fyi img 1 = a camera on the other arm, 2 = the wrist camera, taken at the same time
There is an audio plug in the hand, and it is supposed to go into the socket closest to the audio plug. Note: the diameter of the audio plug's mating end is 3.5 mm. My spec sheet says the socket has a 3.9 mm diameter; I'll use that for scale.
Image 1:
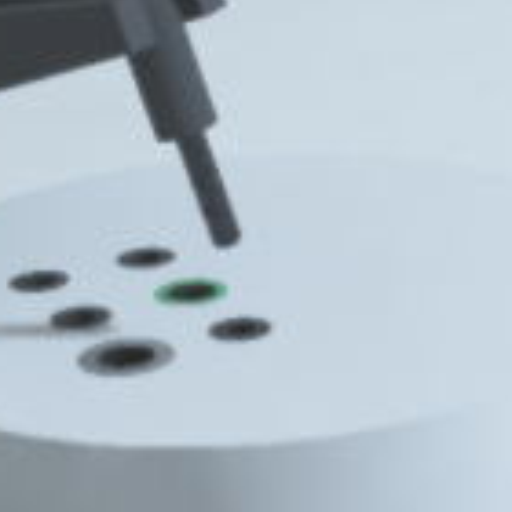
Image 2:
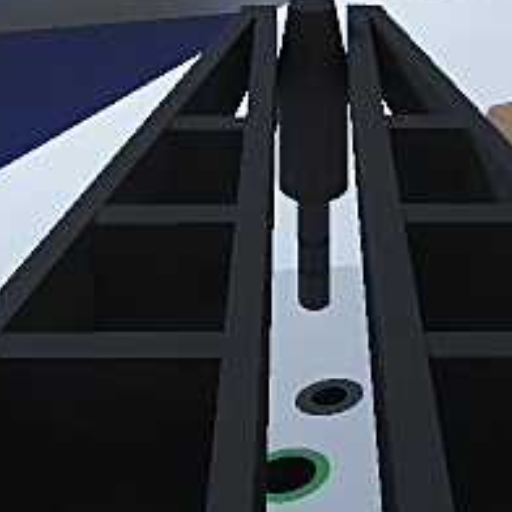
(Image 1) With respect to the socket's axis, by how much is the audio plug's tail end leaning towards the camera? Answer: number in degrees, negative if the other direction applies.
-4
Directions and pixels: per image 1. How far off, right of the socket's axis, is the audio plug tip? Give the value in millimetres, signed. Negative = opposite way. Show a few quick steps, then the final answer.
Tip at (229, 244), socket at (240, 329)
Gap along the axis ≈ 10.2 mm
Pushed straight in, it lands at (235, 328)
Its miss has a component of 4.7 px left
Scale that way ≈ 8.81 px/mm
Offset = 4.7 / 8.81 = 0.5 mm
So: -0.5
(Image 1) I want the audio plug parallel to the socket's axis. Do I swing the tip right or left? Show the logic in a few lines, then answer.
Tip at (229, 244)
20 mm back along its center line: (169, 79)
If it were straight, that would be at (216, 73)
The difference has a component of 47.9 px left
At about 9.19 px/mm, that's 47.9 / 9.19 = 5.2 mm
Its tail end leans asin(5.2 / 20) = 15° that way, so its tip points right
So: Left
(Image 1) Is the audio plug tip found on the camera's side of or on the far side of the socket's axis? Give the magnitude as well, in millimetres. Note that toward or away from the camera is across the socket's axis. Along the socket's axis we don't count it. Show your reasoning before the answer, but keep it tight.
Image 1: tip at (229, 244), socket at (240, 329)
Image 2: tip at (314, 303), socket at (329, 396)
Let g be the gap along the axis, d the offset away from image 1's camera, and s the offset to the right in image 1
s ≈ -0.5 mm
In image 1 it looks 9.6 mm out along the axis: 0.93 g + 0.38 d = 9.6
In image 2 it looks 0.0 mm across the axis (right is positive): -0.72 d - 0.7 s = 0.0
Solving: g = 10.1 mm, d = 0.5 mm
So: Far side, 0.5 mm
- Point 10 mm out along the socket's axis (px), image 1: (234, 247)
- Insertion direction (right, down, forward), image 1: [0.03, 0.93, 0.35]
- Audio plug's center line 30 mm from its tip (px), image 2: (312, 40)
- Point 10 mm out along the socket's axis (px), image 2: (314, 303)
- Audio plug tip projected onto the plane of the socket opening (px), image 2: (330, 400)
